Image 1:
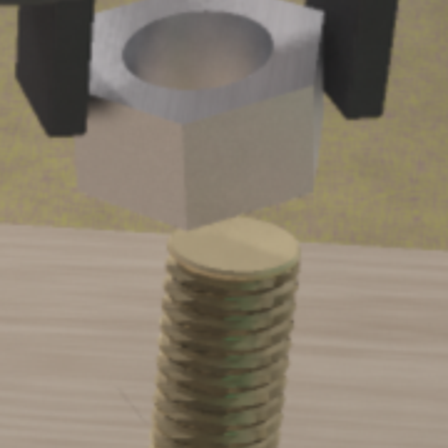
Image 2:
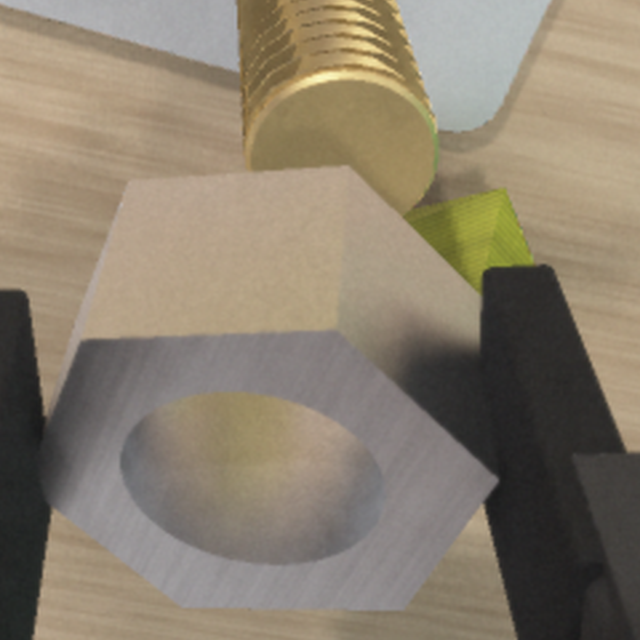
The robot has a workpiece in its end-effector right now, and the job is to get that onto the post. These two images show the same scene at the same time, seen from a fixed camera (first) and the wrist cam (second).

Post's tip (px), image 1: [234, 243]
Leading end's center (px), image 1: [201, 156]
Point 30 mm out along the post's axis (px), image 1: [255, 46]
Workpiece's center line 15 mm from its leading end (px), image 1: [197, 62]
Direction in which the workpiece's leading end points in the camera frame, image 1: [0.15, 0.73, 0.66]
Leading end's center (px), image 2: [274, 310]
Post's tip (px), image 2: [342, 159]
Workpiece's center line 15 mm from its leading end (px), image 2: [254, 459]
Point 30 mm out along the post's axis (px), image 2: [381, 380]
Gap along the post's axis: 16 mm
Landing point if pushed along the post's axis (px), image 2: [266, 201]
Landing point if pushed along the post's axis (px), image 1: [191, 260]
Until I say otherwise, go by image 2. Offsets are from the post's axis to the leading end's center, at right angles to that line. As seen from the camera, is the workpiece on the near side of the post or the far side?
far
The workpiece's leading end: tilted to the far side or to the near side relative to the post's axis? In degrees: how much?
Near side, 7°
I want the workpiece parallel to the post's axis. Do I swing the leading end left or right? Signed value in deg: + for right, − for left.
-10
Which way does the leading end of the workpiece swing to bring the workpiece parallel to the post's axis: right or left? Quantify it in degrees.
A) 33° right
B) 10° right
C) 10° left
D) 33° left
C
